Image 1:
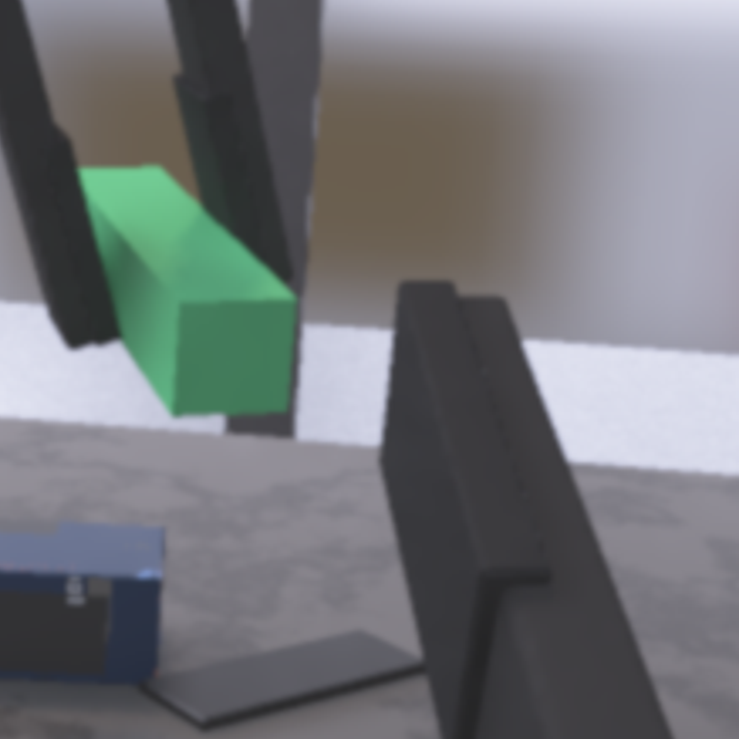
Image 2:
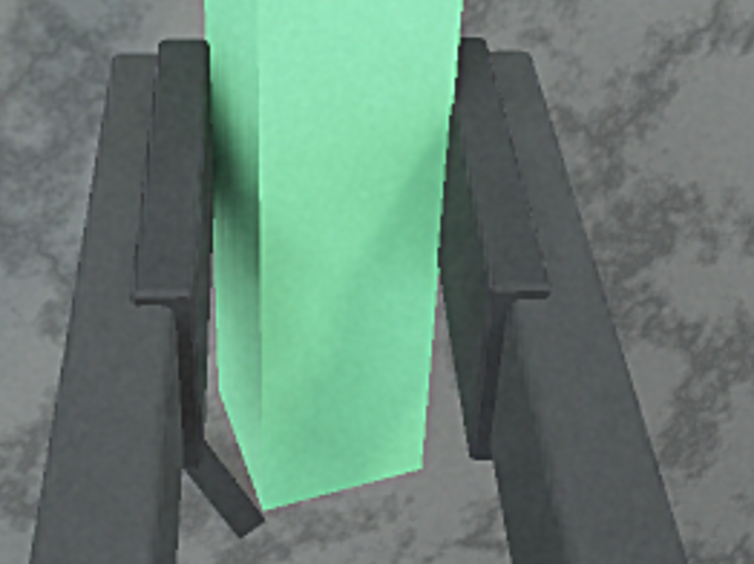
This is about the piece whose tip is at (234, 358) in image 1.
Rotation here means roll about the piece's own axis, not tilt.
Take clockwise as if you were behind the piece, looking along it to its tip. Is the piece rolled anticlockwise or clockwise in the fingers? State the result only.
anticlockwise
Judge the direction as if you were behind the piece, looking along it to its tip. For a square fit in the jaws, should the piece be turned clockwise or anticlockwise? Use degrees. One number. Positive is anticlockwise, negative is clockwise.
-16
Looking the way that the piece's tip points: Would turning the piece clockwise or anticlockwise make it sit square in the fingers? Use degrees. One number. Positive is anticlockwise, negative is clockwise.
-16
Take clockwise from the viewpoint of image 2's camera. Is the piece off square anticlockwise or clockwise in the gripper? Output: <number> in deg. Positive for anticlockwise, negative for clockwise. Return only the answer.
+16
